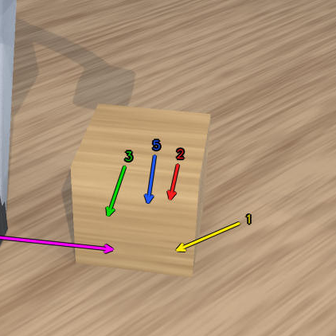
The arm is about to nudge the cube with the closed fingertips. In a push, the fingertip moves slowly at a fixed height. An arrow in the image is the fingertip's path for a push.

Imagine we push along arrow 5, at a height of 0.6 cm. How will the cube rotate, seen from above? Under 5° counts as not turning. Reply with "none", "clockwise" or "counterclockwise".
none
